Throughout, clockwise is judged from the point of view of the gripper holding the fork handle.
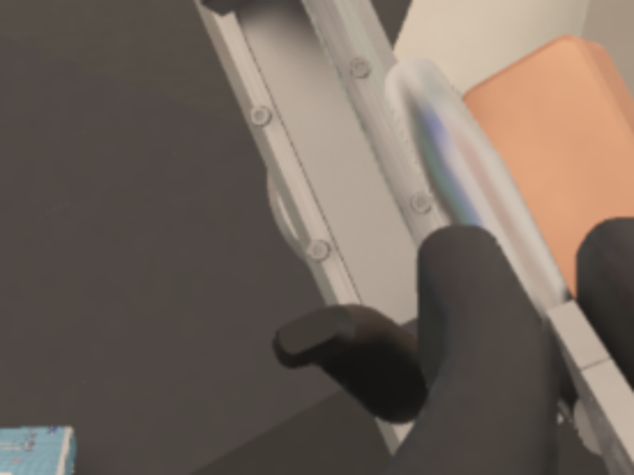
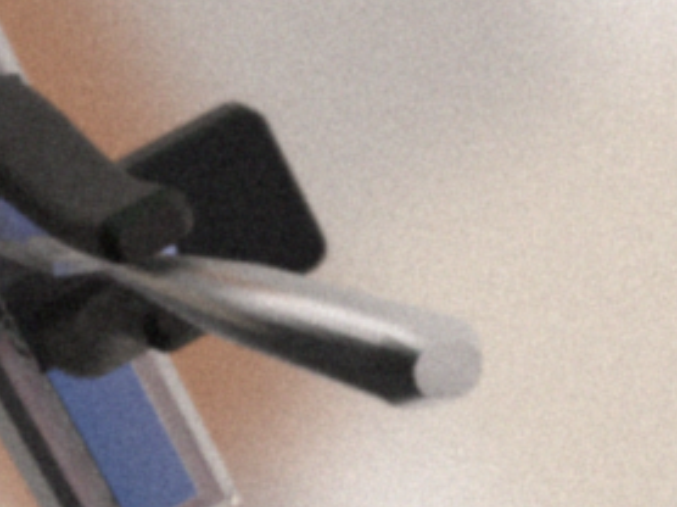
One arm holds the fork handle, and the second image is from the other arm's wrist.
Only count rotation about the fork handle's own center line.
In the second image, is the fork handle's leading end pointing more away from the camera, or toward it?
toward

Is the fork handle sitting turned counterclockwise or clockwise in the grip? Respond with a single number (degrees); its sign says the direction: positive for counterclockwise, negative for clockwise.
+20
